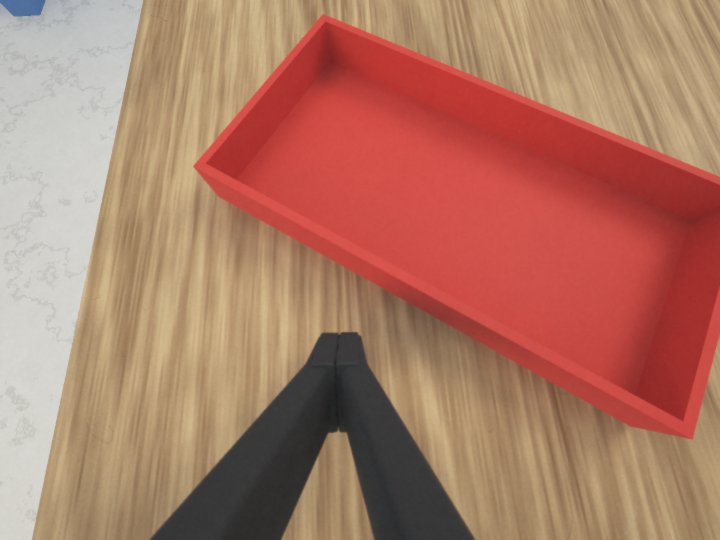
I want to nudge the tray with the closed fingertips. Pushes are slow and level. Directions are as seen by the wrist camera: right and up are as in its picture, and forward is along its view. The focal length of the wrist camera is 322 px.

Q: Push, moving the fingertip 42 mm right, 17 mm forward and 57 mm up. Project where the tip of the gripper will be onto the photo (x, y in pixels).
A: (432, 228)

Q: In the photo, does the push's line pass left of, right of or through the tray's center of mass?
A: Through it

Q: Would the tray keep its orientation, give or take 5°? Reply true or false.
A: true

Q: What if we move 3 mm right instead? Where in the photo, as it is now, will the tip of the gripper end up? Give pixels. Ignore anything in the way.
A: (349, 362)
